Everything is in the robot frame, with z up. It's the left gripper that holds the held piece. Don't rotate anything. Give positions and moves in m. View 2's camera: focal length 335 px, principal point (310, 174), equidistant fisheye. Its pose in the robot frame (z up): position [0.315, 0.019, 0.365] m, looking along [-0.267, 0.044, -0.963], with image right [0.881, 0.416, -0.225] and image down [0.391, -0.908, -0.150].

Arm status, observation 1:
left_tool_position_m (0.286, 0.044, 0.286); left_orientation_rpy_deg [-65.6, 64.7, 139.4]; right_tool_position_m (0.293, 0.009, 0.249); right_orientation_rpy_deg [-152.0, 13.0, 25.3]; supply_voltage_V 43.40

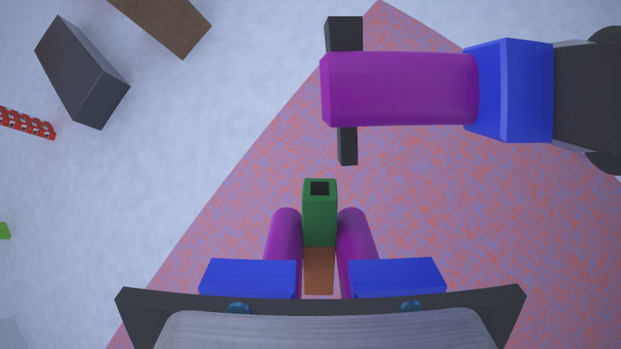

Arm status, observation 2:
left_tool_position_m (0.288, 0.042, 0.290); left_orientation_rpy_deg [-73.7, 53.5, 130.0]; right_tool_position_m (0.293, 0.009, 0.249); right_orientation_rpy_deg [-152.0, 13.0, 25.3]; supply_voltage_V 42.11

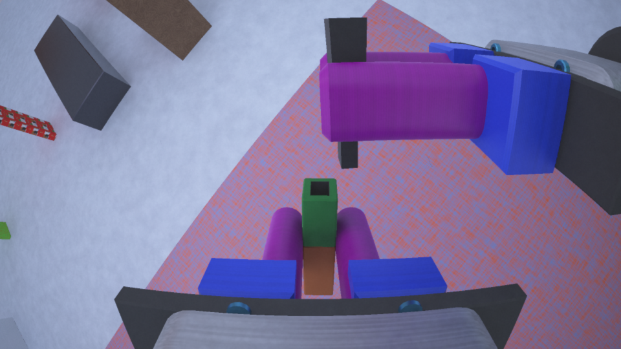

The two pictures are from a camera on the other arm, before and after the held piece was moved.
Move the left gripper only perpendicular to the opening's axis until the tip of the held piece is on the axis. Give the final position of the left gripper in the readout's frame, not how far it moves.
(0.279, 0.042, 0.287)
